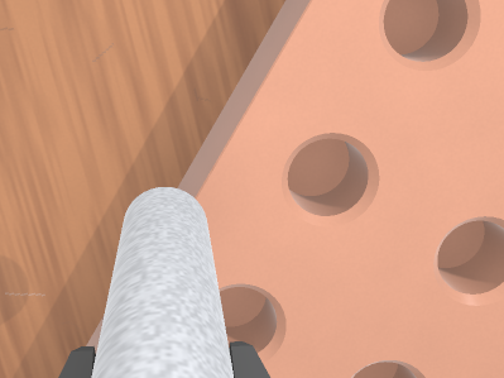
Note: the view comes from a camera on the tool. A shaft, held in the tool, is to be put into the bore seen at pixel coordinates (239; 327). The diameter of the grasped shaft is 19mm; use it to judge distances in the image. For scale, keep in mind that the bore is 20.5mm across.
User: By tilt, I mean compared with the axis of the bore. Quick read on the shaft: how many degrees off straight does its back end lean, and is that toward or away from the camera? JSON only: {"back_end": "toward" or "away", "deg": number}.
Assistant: {"back_end": "toward", "deg": 1.5}

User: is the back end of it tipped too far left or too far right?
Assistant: left

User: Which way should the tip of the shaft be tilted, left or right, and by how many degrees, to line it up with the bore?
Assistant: Left, 1.5 degrees

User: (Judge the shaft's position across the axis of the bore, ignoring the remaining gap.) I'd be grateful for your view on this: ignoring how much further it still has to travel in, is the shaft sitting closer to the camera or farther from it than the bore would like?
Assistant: closer

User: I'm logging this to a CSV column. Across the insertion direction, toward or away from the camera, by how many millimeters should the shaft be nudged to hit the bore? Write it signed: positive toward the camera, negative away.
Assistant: -37.2

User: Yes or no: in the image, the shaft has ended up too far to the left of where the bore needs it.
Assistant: Yes
